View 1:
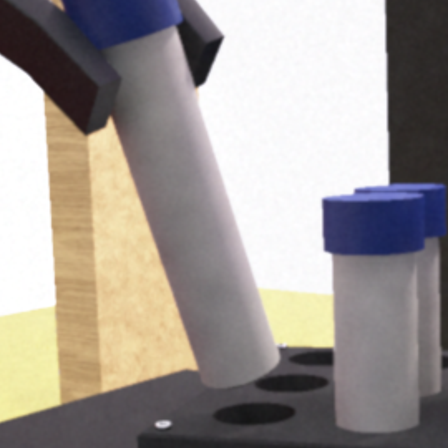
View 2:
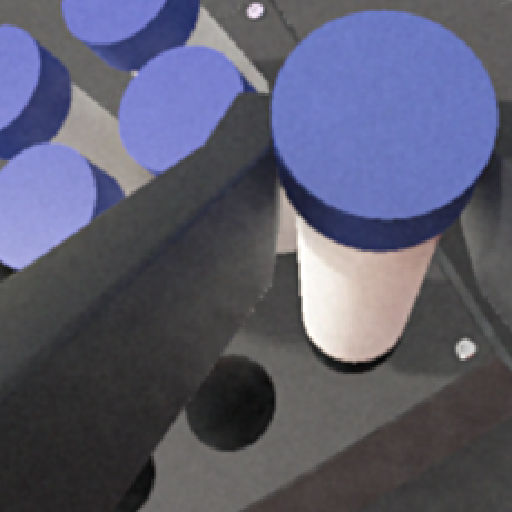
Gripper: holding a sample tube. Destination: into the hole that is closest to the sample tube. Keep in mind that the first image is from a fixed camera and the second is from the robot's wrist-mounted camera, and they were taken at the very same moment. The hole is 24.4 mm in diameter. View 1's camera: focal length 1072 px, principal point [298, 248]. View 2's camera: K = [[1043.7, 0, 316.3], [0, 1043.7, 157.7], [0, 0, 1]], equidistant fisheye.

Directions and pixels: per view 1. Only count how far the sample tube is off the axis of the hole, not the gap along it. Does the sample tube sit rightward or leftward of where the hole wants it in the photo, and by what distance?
Leftward, 3 mm
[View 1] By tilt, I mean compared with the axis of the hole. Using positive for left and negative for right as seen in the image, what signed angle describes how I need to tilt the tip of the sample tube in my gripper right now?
15°
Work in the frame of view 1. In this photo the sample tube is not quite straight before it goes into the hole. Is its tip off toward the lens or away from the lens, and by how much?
Away from the lens, 11°
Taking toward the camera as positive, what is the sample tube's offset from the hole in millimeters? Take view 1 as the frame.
3 mm
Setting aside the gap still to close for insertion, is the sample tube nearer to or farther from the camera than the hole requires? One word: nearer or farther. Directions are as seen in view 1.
nearer
